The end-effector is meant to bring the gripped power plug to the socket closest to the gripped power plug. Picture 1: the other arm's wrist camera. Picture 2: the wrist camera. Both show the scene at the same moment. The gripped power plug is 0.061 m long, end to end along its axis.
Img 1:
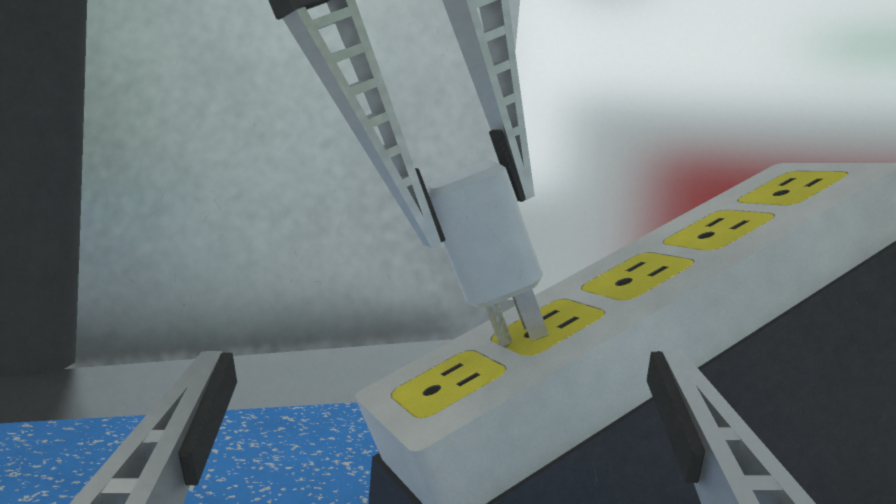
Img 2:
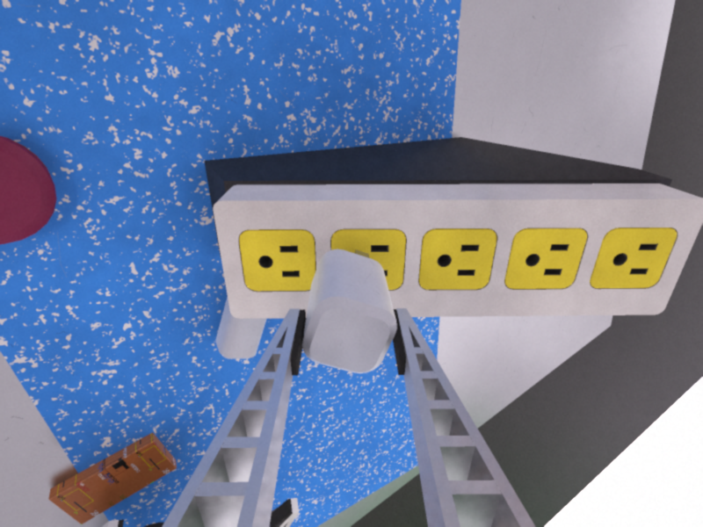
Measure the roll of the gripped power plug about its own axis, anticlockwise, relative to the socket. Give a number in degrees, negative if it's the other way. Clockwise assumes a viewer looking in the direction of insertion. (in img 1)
-19.6
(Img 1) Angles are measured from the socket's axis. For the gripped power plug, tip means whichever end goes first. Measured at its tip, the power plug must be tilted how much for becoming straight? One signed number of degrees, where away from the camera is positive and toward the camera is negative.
+2.1°
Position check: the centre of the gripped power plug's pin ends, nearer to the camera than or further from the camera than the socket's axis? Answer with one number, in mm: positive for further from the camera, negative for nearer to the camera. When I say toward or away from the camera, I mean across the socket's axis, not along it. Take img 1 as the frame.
-4.0
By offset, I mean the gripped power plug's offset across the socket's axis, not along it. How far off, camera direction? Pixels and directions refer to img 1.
4.0 mm too close to the camera.
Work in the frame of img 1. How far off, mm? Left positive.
9.3 mm
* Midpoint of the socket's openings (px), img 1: (546, 325)
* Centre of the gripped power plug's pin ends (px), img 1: (522, 337)
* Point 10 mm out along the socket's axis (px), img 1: (537, 300)
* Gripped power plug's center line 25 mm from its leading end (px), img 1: (497, 272)
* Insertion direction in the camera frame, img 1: [0.34, 0.90, 0.26]
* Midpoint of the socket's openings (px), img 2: (368, 261)
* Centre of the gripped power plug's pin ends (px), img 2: (346, 261)
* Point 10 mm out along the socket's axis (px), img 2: (369, 271)
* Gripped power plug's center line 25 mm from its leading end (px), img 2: (347, 287)
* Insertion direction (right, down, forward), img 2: [-0.02, -0.44, 0.90]
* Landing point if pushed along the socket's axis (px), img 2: (346, 261)
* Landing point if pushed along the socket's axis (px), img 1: (522, 338)
